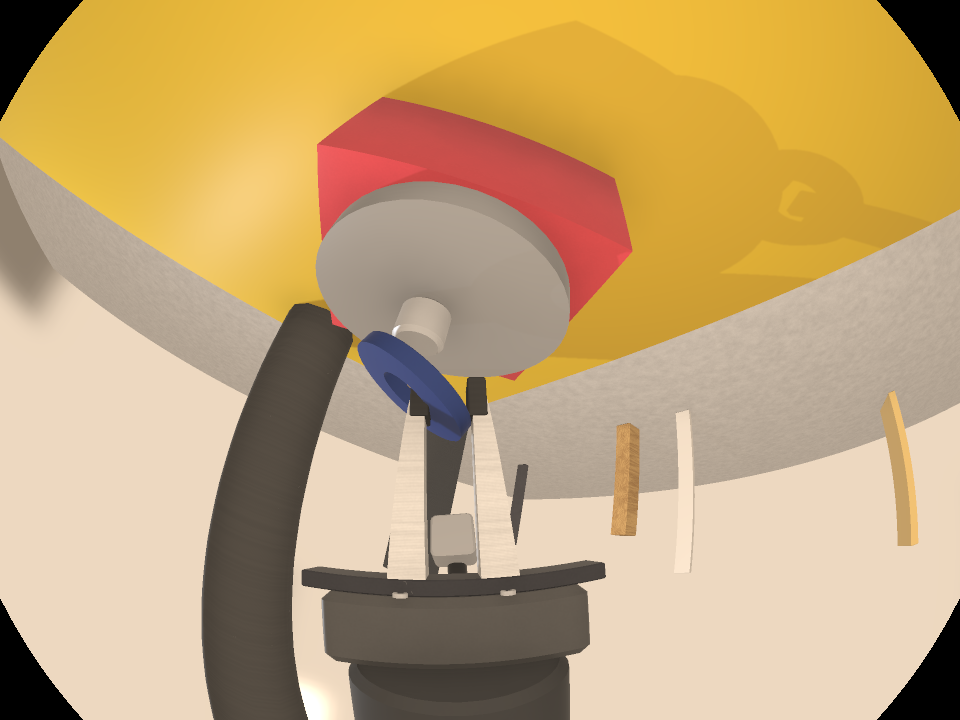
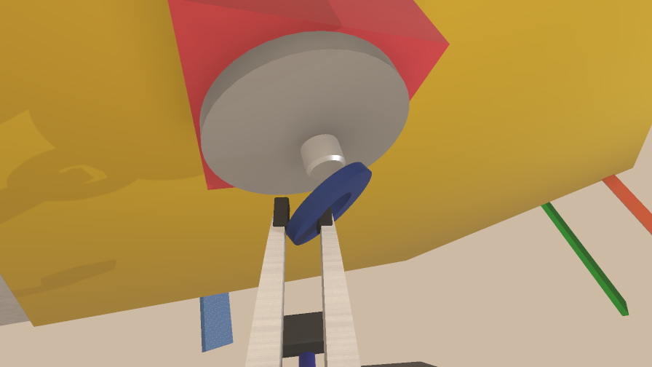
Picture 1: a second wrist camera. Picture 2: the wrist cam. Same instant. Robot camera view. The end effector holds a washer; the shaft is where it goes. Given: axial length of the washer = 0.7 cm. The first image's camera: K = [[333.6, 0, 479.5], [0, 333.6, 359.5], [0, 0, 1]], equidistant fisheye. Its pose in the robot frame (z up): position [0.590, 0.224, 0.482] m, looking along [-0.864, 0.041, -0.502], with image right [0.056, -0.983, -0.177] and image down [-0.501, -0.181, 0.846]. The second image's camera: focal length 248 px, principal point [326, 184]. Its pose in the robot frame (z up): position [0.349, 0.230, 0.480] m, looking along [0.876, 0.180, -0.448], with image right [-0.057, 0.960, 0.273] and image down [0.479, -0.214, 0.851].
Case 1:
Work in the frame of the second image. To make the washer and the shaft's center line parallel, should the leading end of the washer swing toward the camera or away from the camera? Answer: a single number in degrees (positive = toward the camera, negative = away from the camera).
-7.1
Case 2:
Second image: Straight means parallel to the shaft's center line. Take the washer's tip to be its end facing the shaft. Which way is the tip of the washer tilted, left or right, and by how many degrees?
Left, 25.2 degrees
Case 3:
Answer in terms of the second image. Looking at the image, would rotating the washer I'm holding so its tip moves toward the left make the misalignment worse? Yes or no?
Yes
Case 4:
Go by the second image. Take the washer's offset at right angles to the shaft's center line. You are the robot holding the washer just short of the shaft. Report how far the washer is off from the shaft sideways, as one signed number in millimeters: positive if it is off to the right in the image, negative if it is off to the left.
-5.4 mm
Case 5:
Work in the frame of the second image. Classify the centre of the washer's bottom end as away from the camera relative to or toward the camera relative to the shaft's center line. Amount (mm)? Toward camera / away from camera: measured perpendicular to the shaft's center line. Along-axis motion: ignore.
toward, 0.8 mm
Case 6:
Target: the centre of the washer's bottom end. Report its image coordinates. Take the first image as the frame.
[417, 383]
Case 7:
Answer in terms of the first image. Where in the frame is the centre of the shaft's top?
[416, 344]
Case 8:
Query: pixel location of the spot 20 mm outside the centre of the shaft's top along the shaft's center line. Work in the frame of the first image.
[402, 385]
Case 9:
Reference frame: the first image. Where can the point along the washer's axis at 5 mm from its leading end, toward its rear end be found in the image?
[408, 392]
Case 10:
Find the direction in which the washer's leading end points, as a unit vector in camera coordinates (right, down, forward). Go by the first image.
[0.59, -0.67, 0.45]
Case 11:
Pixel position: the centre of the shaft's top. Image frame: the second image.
[327, 170]
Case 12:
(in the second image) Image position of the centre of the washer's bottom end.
[326, 200]
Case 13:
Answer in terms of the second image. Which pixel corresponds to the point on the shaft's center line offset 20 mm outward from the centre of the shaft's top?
[337, 201]
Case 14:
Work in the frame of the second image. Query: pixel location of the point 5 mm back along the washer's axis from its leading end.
[332, 207]
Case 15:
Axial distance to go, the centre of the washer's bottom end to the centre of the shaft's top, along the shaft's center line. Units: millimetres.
18.0 mm
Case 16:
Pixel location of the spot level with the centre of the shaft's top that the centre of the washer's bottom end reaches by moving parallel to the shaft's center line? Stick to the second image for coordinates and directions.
[317, 172]
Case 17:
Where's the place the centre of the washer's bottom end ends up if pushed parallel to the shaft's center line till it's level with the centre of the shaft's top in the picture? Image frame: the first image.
[428, 346]
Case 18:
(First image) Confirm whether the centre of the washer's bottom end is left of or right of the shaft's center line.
right
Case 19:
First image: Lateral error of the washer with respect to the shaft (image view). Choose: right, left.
Right
